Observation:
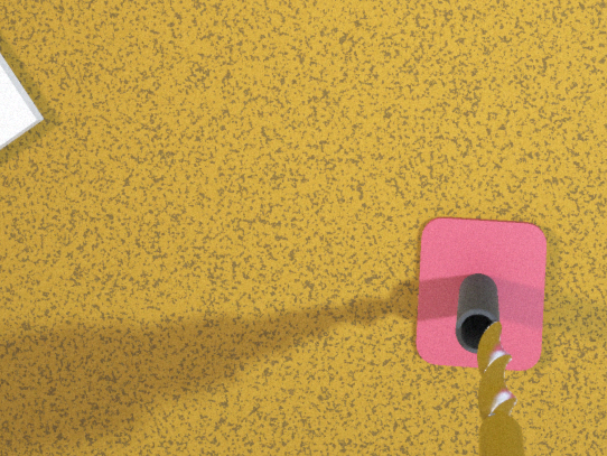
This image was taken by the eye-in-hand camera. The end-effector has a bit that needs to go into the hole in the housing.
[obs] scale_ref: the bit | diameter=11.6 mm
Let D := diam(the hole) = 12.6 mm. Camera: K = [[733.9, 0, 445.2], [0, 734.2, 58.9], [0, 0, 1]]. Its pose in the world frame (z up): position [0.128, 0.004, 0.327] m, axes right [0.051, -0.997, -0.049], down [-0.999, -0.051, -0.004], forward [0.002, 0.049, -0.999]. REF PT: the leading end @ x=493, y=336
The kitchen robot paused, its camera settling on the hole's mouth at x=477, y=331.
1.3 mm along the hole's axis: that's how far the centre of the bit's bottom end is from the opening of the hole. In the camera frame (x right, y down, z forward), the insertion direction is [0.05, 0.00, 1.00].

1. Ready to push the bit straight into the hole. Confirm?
No. Move the bit 5.3 mm to the left and 1.1 mm nearer to the camera. Then slide it straight in.
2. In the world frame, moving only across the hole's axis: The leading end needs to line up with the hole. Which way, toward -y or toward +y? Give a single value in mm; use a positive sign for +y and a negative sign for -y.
5.4
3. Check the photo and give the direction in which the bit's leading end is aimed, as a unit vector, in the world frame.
[0.02, 0.02, -1.00]
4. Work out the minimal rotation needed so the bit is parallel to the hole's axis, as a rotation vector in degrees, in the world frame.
[-1, 1, 0]
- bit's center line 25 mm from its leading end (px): x=495, y=367
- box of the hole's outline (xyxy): [460, 314, 495, 349]
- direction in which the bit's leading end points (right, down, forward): [0.04, -0.02, 1.00]
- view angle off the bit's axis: 22°
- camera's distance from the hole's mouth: 27.9 cm
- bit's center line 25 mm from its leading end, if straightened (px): x=494, y=365
